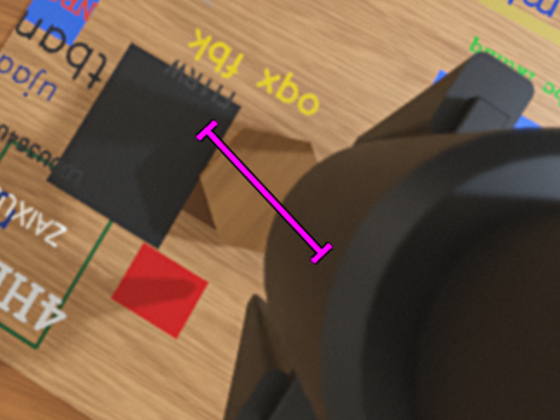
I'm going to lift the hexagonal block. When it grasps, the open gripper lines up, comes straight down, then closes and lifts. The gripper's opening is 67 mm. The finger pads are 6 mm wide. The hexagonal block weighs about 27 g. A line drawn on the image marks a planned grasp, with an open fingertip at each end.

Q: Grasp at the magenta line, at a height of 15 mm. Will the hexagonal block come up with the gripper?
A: Yes.
